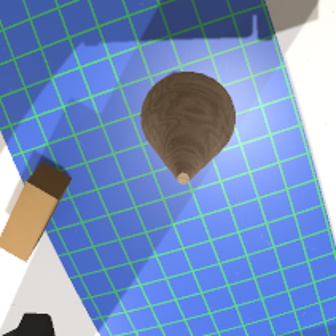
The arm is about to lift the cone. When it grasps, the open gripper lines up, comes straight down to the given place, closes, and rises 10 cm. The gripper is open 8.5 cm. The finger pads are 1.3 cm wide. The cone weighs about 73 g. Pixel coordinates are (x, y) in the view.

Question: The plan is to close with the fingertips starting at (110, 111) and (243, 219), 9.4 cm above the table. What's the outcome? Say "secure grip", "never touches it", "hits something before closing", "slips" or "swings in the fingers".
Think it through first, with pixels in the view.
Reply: Way in: clear.
The fingers overlap it by 1.2 cm from their tips.
Width at the pads: 1.1 cm
Once gripped, the pads press on it about 15° from head-on.
Weight: about 73 g
Center of mass: (187, 131), 0.0 cm horizontally from the middle of where it's gripped
The pads can hold that.
Answer: secure grip
